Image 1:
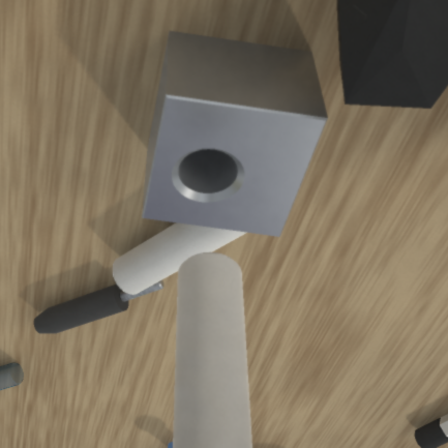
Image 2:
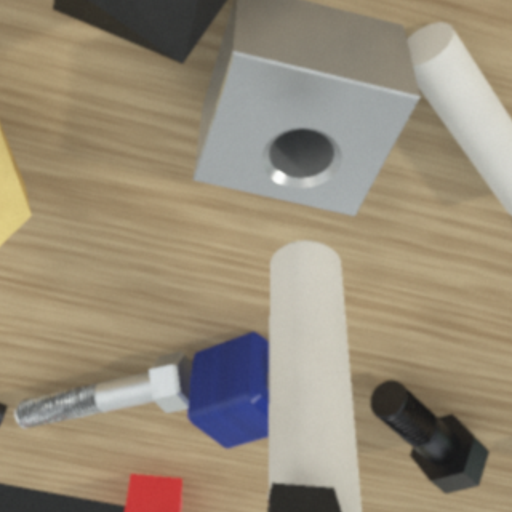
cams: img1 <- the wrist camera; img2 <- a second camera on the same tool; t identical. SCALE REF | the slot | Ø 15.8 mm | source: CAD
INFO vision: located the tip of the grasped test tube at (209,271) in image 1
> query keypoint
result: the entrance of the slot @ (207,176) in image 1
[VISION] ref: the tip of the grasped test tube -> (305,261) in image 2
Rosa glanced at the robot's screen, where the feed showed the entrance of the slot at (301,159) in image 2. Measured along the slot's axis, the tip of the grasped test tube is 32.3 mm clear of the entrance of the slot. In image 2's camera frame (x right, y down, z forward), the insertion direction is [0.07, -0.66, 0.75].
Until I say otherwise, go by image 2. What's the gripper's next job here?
It's lined up and straight, so slide it straight in.
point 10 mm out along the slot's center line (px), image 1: (208,202)
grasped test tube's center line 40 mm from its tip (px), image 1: (212,439)
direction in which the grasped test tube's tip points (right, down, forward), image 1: [0.07, -0.66, 0.74]
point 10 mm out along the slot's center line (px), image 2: (302,187)
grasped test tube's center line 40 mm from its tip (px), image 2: (312,444)
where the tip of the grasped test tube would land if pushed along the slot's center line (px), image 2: (301,159)
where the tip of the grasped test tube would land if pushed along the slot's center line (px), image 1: (207,176)
